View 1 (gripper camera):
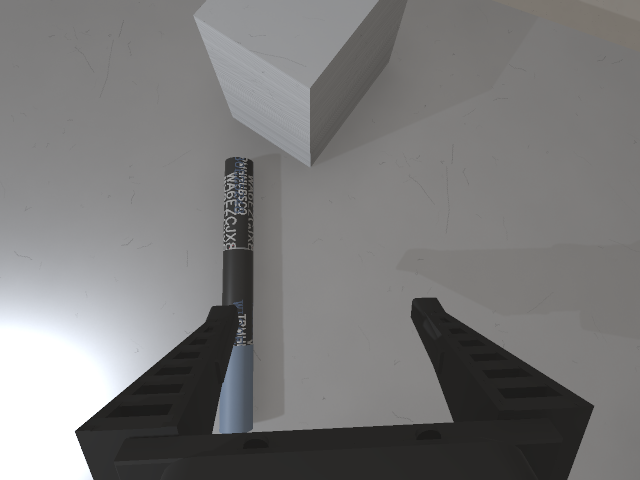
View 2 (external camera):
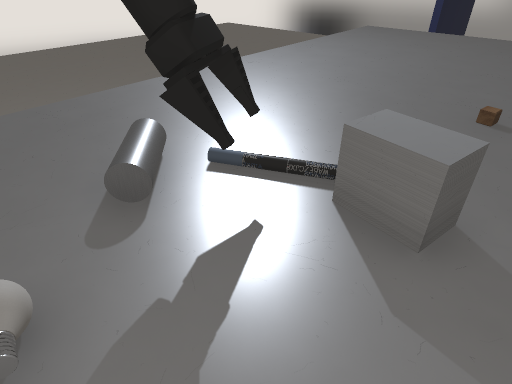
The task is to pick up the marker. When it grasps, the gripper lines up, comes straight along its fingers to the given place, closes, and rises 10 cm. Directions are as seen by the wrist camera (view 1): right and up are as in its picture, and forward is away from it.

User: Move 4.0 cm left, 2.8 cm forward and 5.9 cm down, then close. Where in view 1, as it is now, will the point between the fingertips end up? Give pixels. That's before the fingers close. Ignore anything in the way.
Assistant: (235, 429)

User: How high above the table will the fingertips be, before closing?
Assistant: 2.3 cm

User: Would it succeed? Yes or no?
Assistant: No
